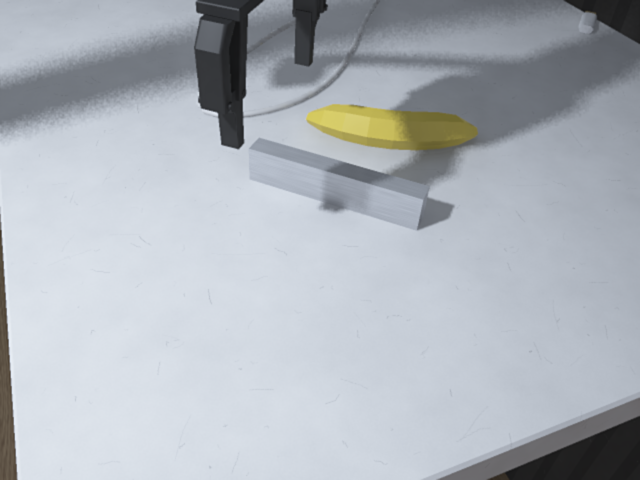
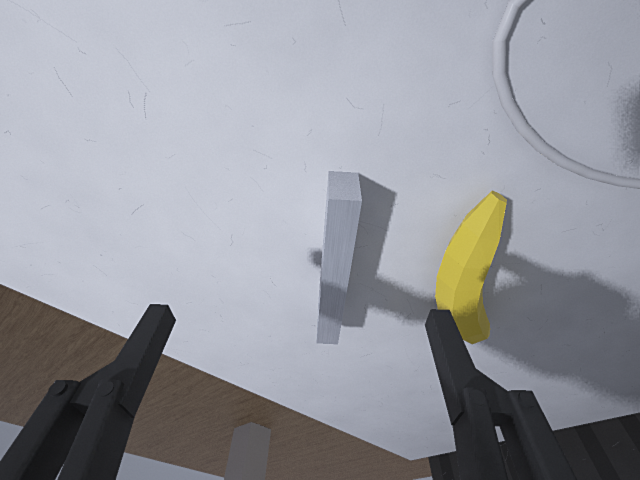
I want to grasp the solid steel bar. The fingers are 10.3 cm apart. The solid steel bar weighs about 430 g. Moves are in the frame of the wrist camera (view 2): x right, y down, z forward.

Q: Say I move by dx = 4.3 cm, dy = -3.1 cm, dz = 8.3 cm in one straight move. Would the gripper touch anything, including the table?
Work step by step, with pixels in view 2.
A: Path of the gripper's tip: (299, 315) to (372, 238)
Height above the table: 7.7 cm to -0.7 cm
After 6.7 cm, a finger hits the banana at (455, 263).
Answer: Yes.

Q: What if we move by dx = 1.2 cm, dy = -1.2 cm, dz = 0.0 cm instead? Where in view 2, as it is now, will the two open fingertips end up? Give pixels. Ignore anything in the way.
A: (201, 282) and (456, 286)

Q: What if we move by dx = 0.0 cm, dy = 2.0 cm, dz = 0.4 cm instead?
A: (176, 358) and (424, 364)

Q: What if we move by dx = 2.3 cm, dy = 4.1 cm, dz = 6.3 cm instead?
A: (259, 356) and (430, 359)

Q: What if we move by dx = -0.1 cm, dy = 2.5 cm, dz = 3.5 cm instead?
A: (201, 346) and (401, 350)
